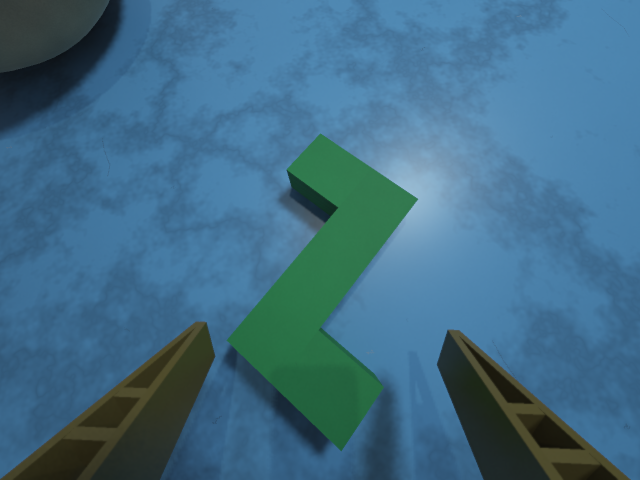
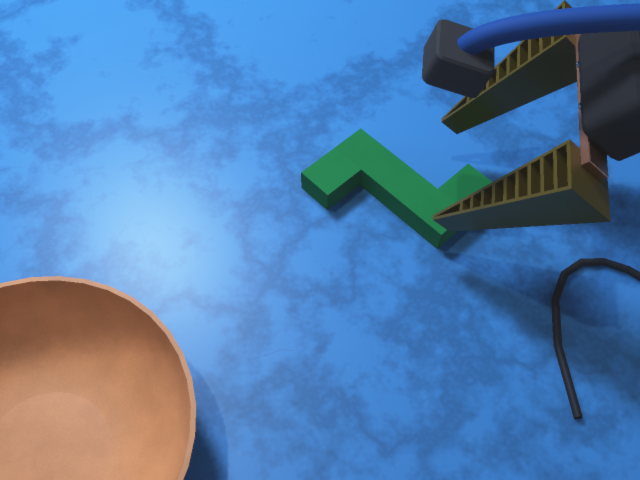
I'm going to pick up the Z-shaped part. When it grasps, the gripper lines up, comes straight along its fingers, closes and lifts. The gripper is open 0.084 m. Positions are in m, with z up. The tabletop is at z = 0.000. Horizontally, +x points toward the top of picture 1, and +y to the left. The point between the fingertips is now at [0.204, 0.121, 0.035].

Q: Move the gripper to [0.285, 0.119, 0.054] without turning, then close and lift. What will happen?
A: The fingers miss it, and close on air.
